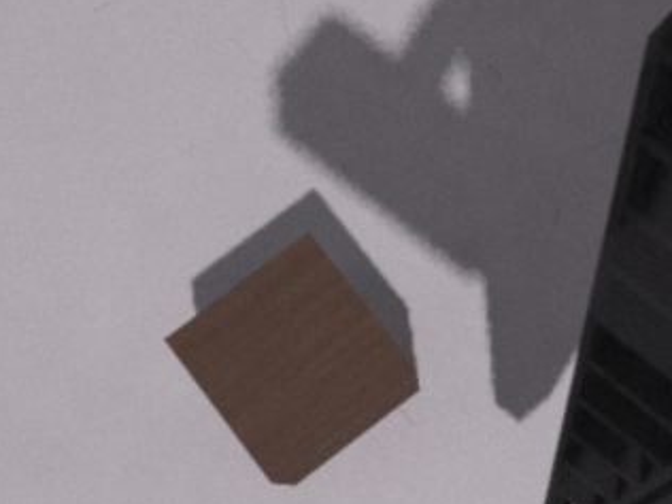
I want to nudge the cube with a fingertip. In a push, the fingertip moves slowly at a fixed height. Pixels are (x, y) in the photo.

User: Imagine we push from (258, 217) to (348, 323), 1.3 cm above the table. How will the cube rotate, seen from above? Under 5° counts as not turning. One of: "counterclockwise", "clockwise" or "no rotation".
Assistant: clockwise
